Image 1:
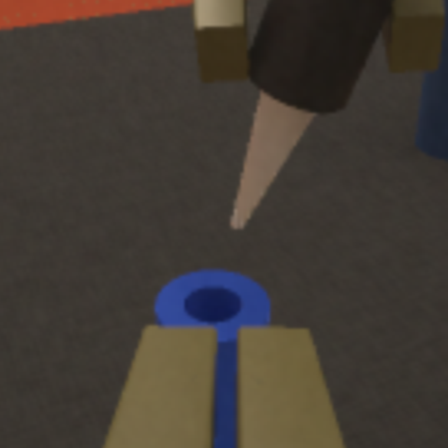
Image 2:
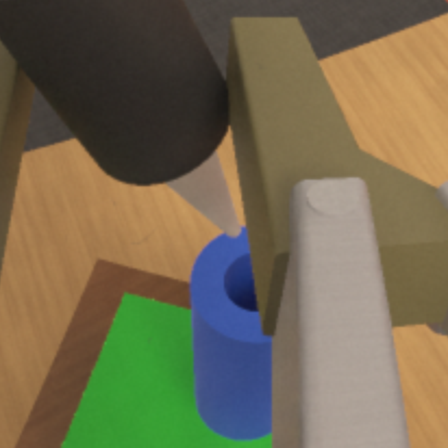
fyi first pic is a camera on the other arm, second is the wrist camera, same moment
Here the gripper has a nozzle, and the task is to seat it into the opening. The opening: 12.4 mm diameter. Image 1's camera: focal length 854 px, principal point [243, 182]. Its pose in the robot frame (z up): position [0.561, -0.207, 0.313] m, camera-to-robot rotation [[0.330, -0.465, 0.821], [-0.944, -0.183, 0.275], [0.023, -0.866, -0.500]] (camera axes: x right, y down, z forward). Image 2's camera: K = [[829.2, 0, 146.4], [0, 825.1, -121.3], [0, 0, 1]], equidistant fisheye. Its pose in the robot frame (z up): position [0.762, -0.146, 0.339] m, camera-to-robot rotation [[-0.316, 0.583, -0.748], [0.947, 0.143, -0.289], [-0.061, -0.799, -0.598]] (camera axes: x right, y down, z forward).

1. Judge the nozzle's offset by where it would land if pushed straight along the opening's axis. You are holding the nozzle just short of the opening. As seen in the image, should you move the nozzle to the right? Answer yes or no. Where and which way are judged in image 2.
Yes
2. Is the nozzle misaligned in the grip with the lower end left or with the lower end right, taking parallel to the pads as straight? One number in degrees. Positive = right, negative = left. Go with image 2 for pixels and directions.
22.9
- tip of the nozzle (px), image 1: [236, 225]
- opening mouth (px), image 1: [212, 304]
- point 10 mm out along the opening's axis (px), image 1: [213, 265]
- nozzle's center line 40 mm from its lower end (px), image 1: [310, 48]
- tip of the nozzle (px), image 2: [234, 231]
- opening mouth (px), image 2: [258, 281]
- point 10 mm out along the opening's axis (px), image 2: [260, 257]
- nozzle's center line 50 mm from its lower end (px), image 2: [107, 40]
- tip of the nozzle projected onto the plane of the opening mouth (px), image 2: [231, 282]
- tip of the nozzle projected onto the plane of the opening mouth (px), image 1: [235, 305]
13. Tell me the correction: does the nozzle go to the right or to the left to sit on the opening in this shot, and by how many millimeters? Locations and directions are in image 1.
To the left, 4.7 millimeters
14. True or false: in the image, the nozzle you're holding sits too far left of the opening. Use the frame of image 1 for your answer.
False
